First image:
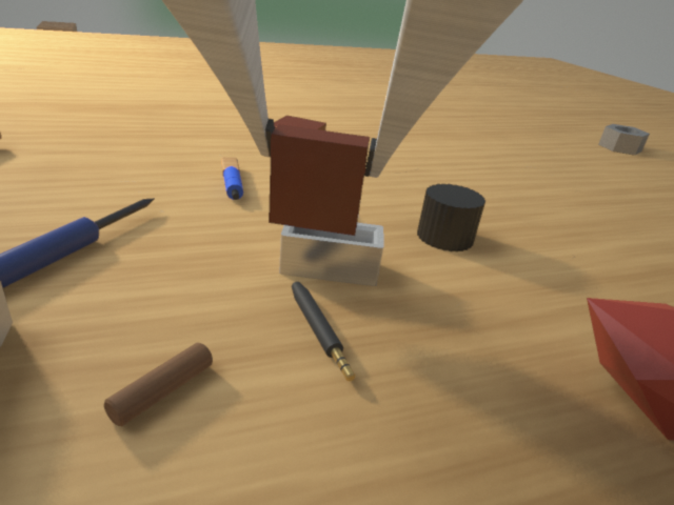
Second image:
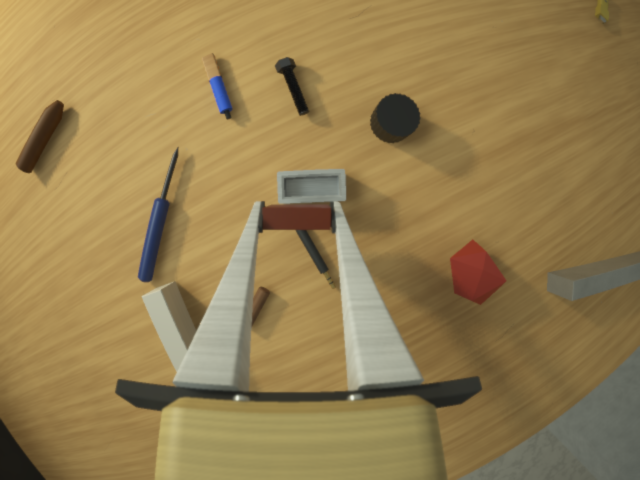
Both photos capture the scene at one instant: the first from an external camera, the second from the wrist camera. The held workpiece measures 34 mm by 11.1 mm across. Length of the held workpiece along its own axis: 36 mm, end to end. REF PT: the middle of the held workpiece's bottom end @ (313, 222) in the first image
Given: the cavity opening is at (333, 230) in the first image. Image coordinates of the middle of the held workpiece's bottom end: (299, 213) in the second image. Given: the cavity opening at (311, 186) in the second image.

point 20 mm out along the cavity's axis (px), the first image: (338, 187)
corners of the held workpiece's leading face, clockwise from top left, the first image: (275, 210), (357, 222), (355, 236), (268, 223)
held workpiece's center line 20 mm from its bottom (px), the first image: (317, 176)
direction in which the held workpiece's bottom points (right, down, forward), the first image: [-0.09, 0.83, 0.55]
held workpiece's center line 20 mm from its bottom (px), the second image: (298, 216)
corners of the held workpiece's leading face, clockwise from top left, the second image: (271, 204), (327, 204), (327, 222), (271, 222)
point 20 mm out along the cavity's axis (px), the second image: (311, 184)
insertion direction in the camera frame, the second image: [-0.02, -0.11, 0.99]
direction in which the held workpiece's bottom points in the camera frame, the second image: [-0.02, -0.15, 0.99]
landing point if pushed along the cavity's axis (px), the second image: (300, 213)
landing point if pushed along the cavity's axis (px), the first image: (311, 247)
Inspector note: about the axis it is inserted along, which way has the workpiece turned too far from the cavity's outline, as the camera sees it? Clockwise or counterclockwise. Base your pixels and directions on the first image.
clockwise
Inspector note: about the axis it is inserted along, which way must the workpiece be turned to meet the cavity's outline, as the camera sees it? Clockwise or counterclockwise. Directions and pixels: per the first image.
counterclockwise
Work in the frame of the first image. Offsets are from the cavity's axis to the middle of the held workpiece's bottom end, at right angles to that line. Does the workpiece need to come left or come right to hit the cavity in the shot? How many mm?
Right, 8.6 mm
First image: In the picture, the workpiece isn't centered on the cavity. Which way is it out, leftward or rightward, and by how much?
Leftward, 8.6 mm
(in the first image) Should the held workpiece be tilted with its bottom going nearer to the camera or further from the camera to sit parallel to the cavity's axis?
nearer
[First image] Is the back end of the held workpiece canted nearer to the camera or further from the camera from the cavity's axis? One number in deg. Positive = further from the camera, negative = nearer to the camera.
-2
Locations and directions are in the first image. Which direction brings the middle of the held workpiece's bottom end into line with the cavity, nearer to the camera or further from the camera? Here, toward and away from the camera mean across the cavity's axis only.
further
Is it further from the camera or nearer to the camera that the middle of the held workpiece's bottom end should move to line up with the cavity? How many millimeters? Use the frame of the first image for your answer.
16.6 mm further
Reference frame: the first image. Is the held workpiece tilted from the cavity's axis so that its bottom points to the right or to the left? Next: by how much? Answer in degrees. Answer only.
0 degrees
